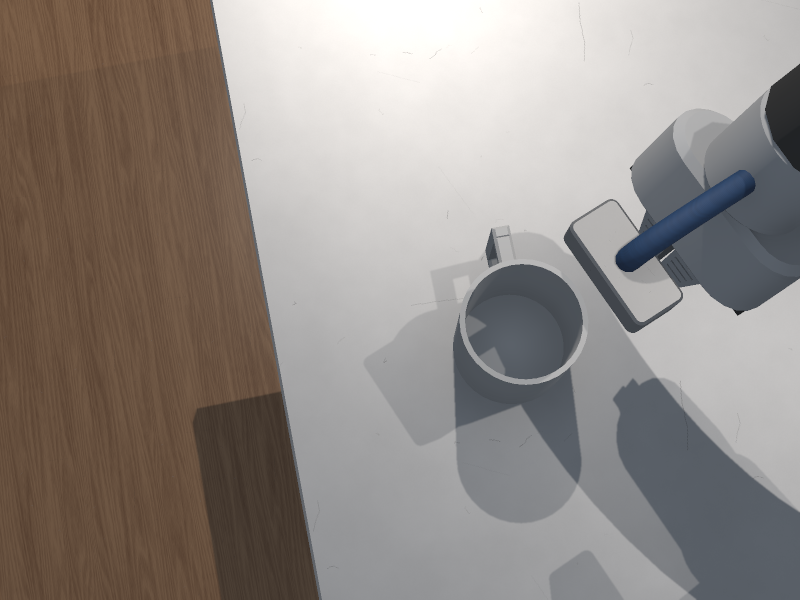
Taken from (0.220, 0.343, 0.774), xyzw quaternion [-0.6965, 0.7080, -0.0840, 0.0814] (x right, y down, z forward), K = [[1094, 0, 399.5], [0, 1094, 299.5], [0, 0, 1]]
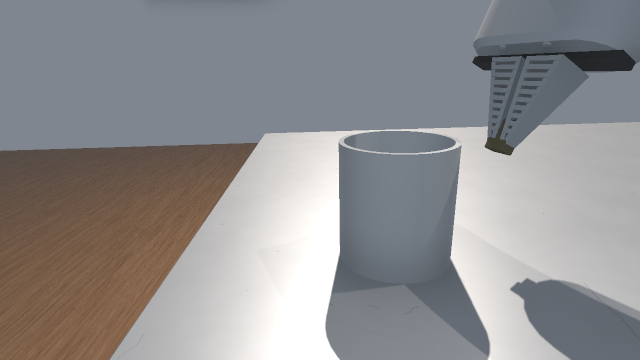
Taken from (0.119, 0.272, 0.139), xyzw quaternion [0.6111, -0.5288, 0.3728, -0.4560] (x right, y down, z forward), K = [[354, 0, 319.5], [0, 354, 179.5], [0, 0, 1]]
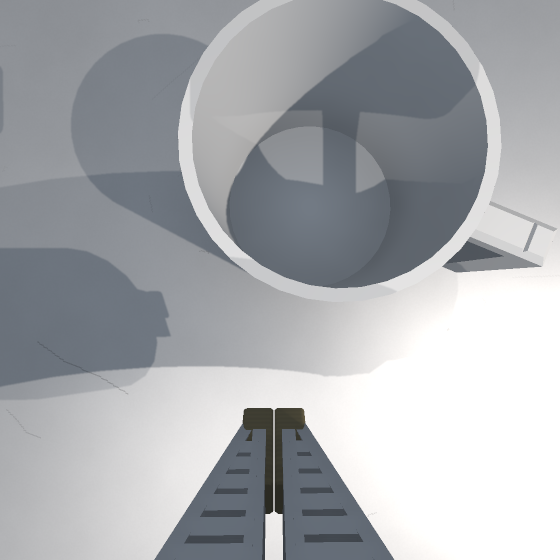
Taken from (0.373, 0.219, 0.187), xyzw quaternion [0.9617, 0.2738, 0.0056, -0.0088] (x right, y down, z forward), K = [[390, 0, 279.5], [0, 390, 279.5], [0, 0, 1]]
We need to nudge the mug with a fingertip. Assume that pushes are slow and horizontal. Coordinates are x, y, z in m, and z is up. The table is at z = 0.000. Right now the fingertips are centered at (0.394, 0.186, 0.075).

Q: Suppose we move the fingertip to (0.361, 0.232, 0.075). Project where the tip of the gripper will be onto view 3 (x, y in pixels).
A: (263, 224)

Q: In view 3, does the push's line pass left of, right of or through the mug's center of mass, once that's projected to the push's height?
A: Left of it

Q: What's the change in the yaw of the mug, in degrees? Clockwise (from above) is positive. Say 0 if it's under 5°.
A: 16

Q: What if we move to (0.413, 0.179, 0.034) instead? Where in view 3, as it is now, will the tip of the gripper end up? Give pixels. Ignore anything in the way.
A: (306, 425)
